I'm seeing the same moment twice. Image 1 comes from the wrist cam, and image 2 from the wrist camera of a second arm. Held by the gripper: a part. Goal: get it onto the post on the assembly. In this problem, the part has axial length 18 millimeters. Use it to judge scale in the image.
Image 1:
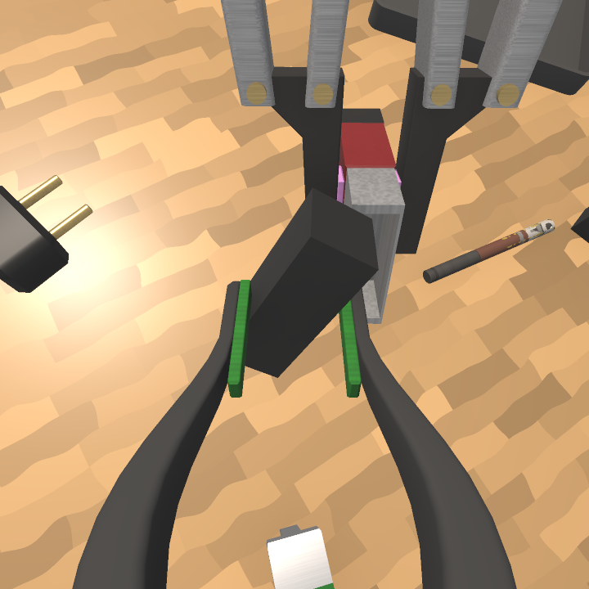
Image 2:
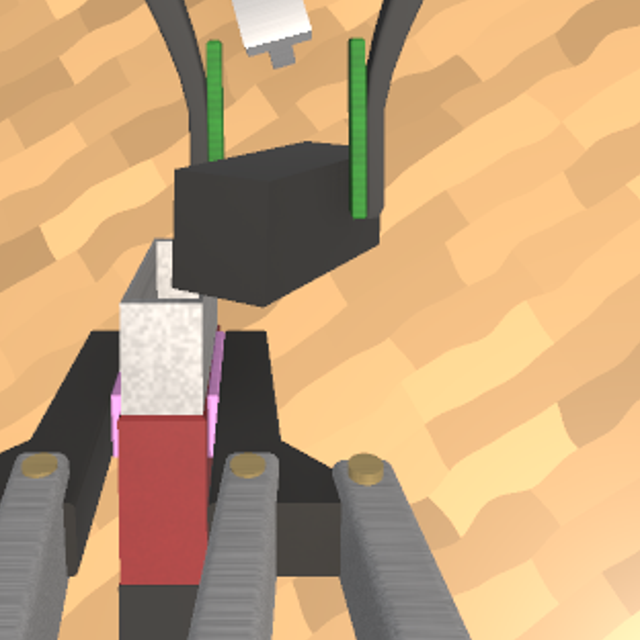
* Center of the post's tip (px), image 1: (368, 271)
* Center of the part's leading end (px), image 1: (295, 266)
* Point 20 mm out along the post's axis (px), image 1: (377, 328)
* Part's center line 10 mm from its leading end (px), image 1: (293, 293)
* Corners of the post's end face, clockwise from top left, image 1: (352, 204), (405, 205), (381, 323), (339, 323)
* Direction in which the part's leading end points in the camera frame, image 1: [0.05, -0.69, 0.72]
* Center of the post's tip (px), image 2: (175, 266)
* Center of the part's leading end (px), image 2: (286, 265)
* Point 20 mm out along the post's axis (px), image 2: (174, 151)
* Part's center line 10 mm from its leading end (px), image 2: (288, 207)
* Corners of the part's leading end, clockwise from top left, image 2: (171, 288), (302, 233), (379, 245), (264, 308)
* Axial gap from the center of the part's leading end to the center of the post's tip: 1 mm
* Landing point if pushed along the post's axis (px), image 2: (286, 269)
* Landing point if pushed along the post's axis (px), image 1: (295, 264)
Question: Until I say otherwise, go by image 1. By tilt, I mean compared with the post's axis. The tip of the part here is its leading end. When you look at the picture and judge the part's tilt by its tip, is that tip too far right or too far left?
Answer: The tip is too far right.
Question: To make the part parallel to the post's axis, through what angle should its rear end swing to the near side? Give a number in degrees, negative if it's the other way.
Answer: 0
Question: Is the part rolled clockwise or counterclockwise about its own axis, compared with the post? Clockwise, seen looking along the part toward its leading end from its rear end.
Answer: Clockwise
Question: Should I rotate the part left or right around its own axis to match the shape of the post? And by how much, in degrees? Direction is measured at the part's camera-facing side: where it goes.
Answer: 29° left
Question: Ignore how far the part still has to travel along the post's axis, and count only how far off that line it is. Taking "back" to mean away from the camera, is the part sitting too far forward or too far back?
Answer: too far forward
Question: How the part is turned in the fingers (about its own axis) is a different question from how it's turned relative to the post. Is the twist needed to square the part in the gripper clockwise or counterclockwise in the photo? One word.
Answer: counterclockwise
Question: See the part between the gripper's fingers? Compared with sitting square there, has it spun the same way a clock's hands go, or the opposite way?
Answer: It has spun the same way as a clock's hands, by 29°.
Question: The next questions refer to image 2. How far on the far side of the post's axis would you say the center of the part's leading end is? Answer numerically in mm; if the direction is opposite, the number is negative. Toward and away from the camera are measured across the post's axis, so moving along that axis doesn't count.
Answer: -3
